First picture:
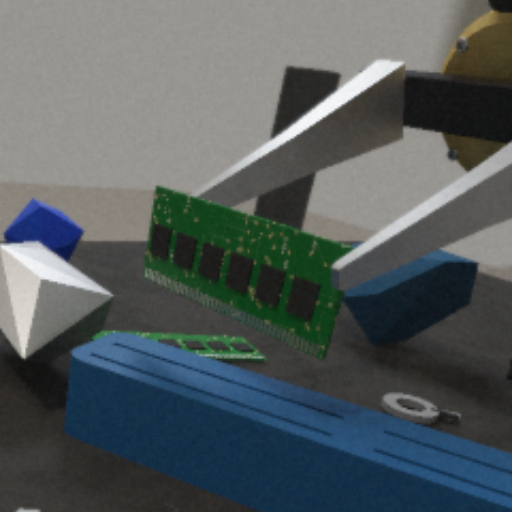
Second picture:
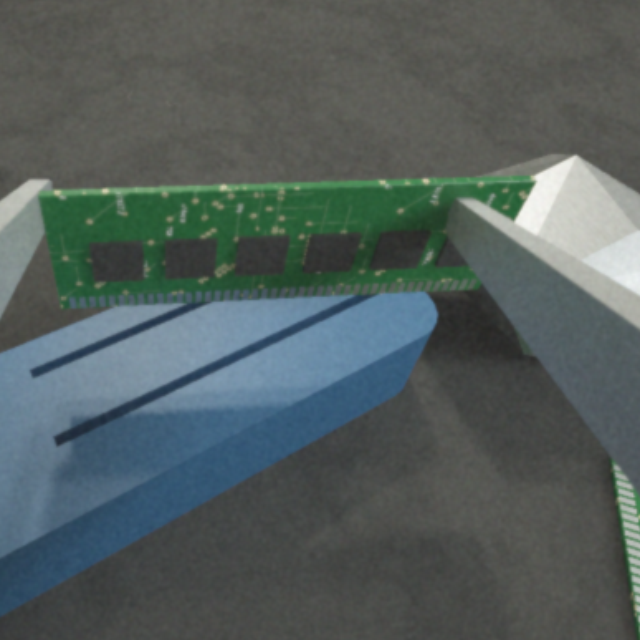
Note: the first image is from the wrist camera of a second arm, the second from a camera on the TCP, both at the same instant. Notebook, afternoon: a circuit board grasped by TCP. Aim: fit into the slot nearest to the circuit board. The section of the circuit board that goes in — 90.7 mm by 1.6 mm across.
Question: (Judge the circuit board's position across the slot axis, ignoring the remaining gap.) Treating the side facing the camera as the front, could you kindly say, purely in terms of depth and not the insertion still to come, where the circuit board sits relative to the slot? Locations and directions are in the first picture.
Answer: Behind it

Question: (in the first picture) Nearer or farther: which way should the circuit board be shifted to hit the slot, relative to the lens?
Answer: Nearer

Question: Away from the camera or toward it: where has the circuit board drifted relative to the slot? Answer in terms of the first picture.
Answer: Away from it

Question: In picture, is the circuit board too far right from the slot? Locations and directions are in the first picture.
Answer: No
